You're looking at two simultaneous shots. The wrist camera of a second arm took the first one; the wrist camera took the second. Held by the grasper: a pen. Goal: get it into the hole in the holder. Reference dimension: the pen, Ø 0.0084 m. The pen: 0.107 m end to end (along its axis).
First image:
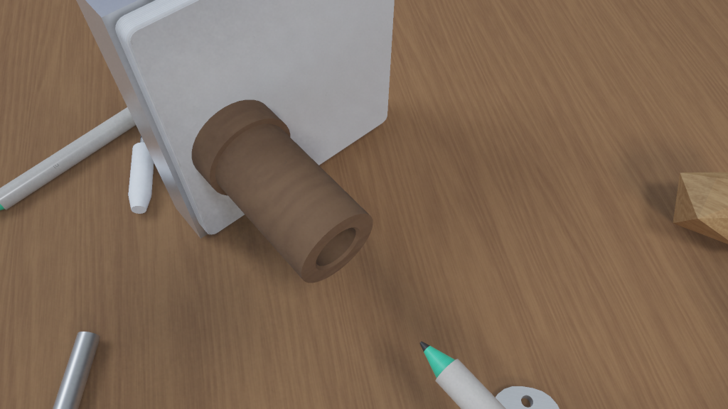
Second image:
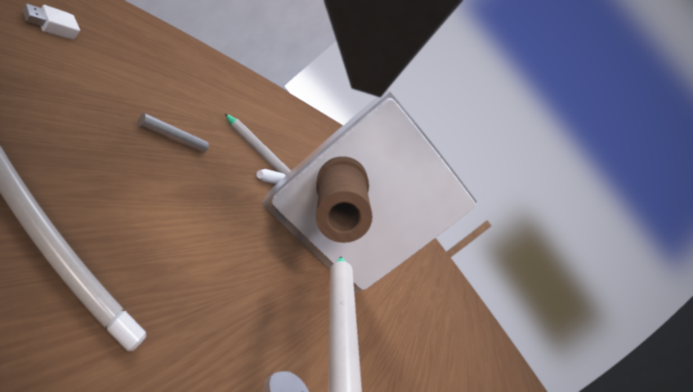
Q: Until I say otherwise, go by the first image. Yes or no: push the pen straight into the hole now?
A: Yes. It's lined up and straight, so slide it straight in.
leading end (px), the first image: (420, 342)
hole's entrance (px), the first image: (338, 249)
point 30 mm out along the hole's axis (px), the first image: (407, 321)
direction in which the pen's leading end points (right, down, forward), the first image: [-0.65, -0.64, 0.42]
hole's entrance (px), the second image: (344, 217)
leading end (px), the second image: (340, 257)
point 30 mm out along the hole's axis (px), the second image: (345, 248)
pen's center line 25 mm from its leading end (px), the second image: (341, 293)
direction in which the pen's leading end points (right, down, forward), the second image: [-0.03, -0.37, 0.93]
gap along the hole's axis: 36.1 mm
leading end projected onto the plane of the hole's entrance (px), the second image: (340, 219)
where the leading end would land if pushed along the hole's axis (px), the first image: (336, 253)
